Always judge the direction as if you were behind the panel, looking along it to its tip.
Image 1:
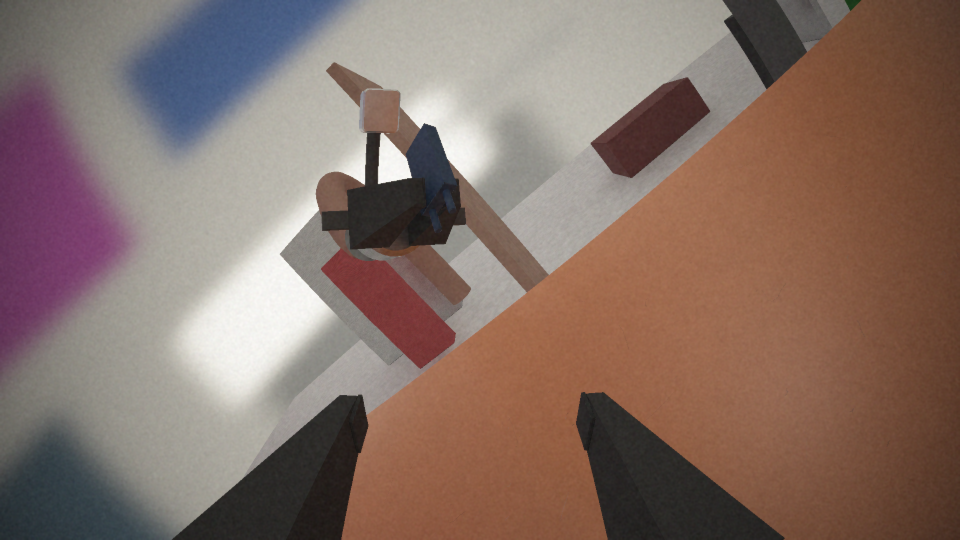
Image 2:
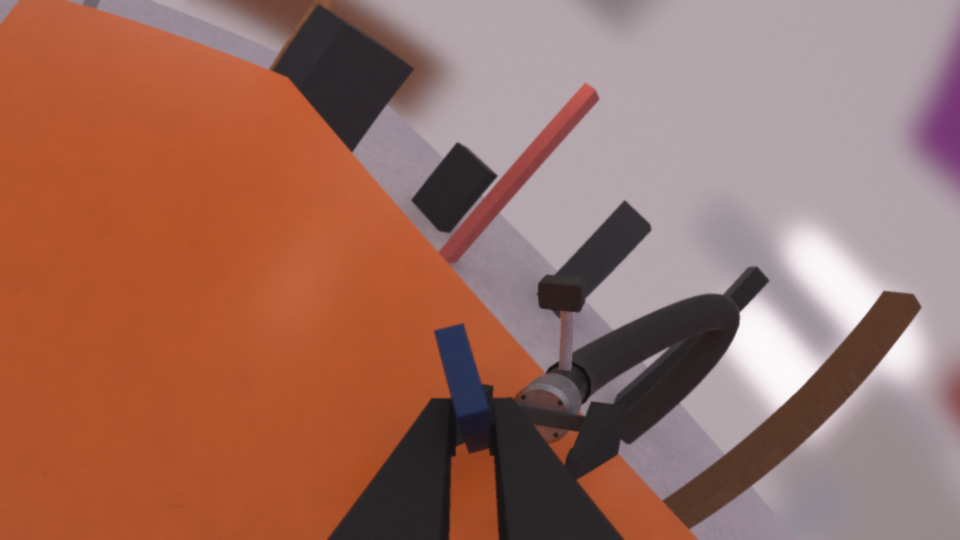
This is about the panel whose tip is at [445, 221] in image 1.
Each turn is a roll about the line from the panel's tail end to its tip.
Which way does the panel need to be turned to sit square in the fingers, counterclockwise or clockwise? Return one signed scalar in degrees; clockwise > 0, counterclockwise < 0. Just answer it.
15
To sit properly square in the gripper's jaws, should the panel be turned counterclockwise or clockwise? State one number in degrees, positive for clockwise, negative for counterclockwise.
15
